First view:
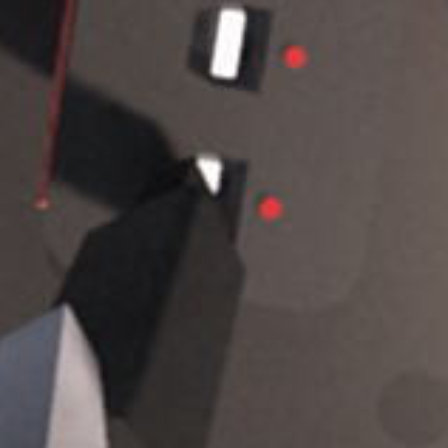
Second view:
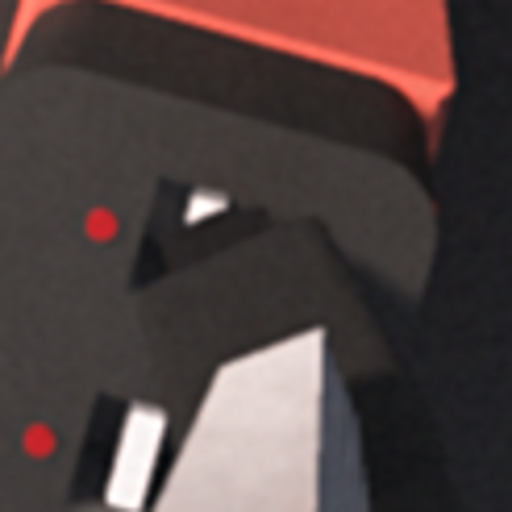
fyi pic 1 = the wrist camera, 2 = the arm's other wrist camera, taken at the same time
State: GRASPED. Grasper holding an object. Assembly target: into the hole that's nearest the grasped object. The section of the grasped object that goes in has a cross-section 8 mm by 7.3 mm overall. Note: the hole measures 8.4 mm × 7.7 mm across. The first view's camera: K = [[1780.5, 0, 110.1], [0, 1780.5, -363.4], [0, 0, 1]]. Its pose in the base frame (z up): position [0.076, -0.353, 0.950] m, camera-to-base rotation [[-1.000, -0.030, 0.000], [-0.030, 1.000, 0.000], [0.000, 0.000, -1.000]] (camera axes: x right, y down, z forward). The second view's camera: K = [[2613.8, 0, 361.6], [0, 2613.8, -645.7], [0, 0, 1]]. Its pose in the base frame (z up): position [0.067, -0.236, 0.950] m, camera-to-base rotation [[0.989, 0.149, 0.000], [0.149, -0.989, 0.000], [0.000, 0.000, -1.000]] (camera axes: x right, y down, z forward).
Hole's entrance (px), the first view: [204, 196]
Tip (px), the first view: [181, 205]
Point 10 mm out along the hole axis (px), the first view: [210, 230]
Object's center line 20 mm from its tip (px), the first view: [152, 293]
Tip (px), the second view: [229, 266]
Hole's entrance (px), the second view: [196, 250]
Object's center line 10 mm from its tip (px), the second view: [249, 314]
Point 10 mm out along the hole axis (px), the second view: [186, 304]
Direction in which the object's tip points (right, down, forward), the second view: [-0.17, 0.04, 0.98]
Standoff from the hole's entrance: 2.6 mm
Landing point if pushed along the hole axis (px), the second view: [231, 253]
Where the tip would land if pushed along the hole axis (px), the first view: [180, 197]

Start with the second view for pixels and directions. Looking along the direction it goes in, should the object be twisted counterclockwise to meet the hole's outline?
No.

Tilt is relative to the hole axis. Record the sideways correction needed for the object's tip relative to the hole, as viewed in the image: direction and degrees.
Right, 9°

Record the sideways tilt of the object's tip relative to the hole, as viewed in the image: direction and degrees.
Left, 9°

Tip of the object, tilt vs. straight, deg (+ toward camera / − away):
-4°

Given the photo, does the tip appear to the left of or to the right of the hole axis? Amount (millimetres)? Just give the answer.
2.4 mm right

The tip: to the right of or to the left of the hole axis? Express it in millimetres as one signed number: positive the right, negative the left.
2.4
